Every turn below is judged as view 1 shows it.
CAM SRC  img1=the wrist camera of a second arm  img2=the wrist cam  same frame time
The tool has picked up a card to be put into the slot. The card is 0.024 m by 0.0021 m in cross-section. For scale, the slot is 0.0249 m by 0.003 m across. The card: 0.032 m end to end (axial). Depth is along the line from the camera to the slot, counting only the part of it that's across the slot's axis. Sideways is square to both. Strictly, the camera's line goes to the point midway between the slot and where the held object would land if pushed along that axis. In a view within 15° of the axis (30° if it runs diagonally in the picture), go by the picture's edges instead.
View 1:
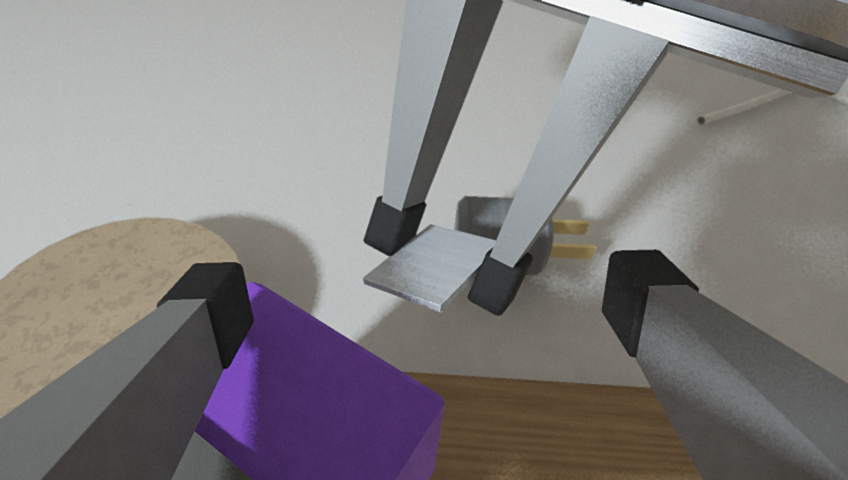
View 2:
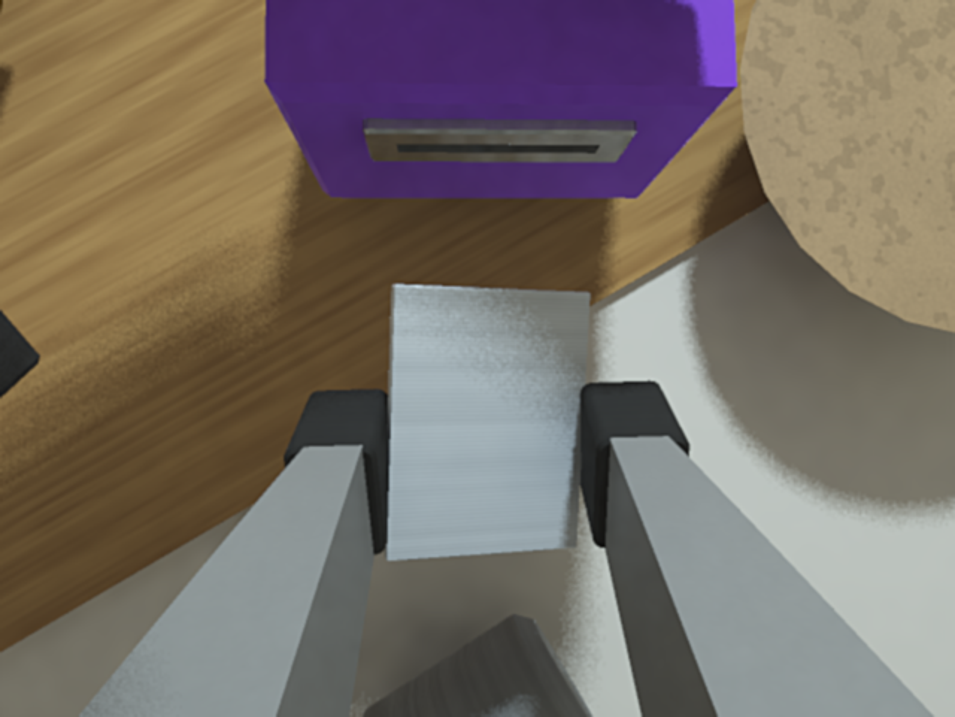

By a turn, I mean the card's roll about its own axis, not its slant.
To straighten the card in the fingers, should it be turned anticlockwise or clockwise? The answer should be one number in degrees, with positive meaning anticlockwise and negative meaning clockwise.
-17
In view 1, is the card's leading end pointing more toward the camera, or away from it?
toward
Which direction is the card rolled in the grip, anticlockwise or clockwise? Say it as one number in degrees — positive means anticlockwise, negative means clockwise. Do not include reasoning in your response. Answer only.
17
